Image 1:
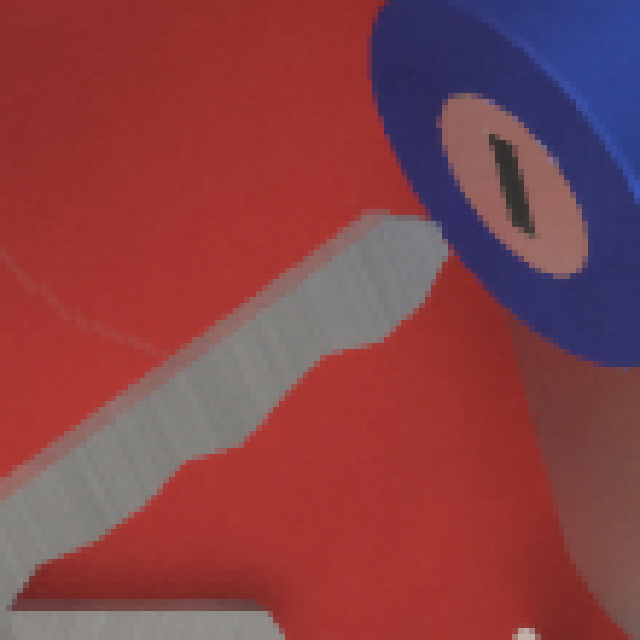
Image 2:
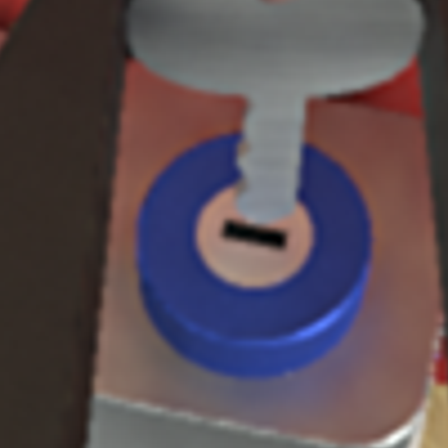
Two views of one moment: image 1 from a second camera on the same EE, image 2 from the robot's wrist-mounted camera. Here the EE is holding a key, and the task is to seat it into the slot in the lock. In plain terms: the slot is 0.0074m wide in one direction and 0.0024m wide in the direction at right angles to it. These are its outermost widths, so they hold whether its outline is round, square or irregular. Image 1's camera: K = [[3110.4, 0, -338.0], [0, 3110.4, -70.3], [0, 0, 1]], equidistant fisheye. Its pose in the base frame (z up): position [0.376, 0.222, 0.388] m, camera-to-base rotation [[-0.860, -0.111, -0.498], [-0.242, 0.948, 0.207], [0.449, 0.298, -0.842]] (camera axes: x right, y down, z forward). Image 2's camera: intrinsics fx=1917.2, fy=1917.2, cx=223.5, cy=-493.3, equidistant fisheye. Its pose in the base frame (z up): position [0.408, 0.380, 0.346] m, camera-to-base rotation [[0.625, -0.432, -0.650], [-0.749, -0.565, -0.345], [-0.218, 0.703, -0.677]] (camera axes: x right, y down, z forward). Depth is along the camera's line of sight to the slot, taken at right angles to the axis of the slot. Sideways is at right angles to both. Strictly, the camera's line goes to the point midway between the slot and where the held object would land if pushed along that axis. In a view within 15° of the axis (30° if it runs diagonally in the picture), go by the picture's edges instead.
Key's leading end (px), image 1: [434, 234]
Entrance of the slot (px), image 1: [513, 185]
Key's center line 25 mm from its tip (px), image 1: [105, 480]
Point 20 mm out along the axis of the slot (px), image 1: [257, 375]
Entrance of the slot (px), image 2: [254, 234]
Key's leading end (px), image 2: [261, 215]
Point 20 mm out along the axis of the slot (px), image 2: [259, 163]
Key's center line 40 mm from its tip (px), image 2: [272, 54]
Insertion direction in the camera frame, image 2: [-0.01, 0.69, 0.72]
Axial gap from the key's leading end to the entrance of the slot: 6.2 mm
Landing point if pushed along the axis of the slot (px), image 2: [260, 235]
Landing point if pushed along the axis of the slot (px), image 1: [510, 176]
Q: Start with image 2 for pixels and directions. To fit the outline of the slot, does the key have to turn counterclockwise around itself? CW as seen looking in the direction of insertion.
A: No
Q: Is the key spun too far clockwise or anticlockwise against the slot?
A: anticlockwise
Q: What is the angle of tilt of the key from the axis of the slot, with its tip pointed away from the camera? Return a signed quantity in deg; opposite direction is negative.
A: 1
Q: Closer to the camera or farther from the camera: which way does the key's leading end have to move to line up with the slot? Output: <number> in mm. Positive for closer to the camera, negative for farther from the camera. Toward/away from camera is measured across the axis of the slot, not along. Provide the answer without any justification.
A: -0.1
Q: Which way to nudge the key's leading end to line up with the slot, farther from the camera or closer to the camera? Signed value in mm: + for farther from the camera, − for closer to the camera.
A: 0.1
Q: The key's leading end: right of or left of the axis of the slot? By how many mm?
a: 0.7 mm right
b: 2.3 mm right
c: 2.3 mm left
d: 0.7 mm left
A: a
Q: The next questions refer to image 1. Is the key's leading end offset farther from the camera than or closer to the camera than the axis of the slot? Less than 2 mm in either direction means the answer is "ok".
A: ok
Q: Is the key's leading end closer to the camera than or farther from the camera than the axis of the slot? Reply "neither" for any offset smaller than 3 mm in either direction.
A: neither
